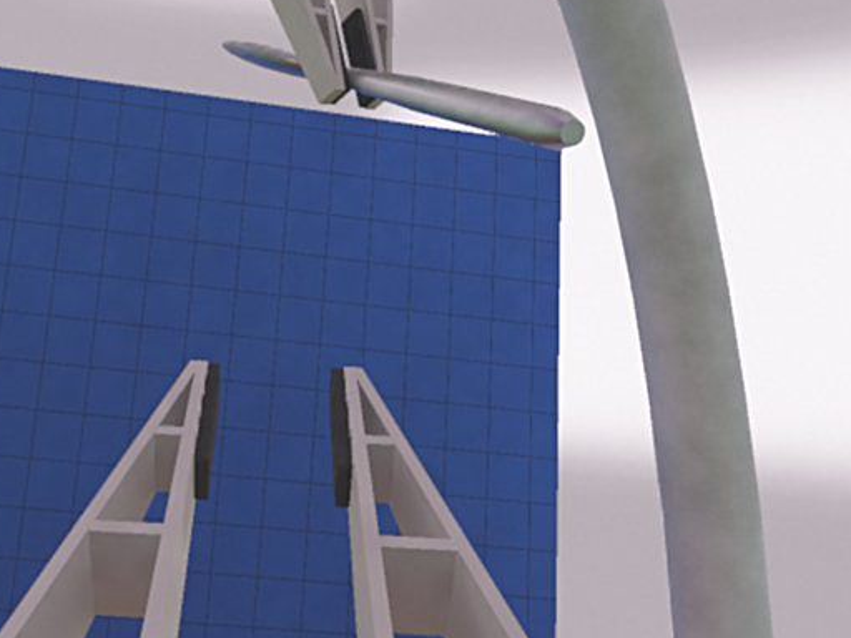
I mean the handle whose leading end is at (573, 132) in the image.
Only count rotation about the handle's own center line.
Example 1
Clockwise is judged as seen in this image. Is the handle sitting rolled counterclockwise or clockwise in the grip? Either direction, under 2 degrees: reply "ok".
clockwise
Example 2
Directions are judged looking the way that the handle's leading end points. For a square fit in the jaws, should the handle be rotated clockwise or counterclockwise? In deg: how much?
9 degrees clockwise
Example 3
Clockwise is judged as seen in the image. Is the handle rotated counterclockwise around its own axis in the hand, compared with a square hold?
no
